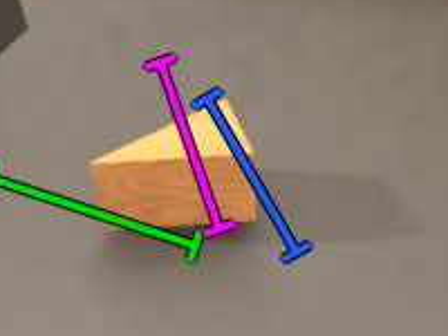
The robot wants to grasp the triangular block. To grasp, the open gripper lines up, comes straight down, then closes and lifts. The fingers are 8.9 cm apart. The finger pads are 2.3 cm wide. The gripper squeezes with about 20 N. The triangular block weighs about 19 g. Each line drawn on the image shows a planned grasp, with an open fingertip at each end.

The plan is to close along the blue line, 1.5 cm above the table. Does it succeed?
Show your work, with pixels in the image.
Open fingertips: (207, 98) and (296, 252)
Way in: clear.
The fingers overlap it by 2.1 cm from their tips.
Width at the pads: 3.1 cm
Once gripped, the pads press on it head-on.
Weight: about 19 g
Center of mass: (195, 172), 1.6 cm horizontally from the middle of where it's gripped
The pads can hold that.
Answer: Yes.
